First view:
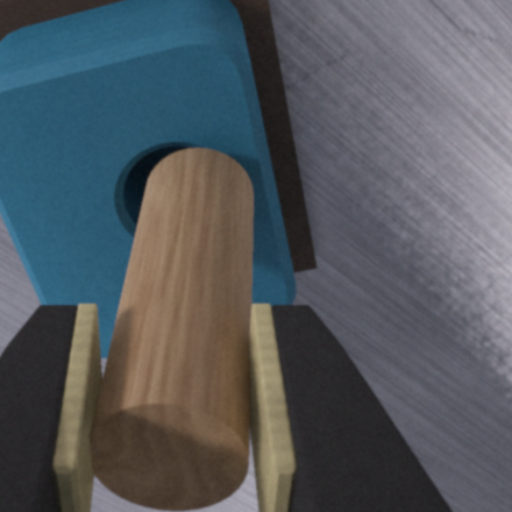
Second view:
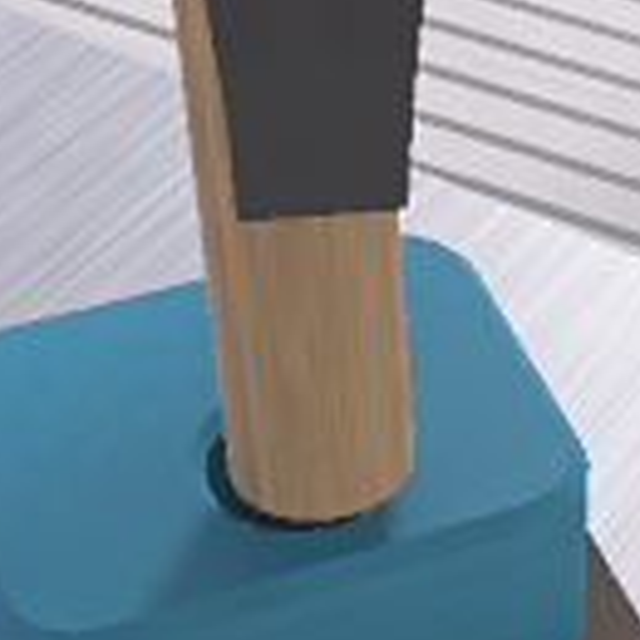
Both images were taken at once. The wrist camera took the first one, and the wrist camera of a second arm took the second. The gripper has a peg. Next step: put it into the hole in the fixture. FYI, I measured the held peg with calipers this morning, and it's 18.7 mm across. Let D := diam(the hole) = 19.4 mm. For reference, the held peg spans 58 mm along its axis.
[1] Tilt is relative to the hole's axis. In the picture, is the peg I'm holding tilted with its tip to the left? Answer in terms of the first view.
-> No
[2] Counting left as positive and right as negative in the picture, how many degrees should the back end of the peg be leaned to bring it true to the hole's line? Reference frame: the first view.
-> -5°
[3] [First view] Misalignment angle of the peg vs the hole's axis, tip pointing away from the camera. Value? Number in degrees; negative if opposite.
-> -1
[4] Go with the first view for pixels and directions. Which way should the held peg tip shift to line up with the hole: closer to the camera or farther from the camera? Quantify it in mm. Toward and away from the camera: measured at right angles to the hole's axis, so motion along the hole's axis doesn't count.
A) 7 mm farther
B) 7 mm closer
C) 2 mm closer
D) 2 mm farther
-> D
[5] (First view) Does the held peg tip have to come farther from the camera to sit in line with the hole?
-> Yes
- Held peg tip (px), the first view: (199, 196)
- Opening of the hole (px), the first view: (177, 199)
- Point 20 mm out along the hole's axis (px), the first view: (177, 263)
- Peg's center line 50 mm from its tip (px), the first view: (173, 407)
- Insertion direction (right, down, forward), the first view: [0.00, -0.59, 0.81]
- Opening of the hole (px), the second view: (299, 453)
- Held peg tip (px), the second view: (322, 458)
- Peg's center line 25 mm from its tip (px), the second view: (303, 256)
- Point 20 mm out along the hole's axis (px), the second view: (290, 306)
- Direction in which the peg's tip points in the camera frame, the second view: [0.01, 0.83, 0.55]
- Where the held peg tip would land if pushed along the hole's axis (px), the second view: (323, 477)
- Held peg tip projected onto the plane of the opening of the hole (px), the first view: (198, 189)
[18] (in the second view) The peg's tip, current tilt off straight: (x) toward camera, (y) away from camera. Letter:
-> x
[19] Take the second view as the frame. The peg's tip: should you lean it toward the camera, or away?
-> away
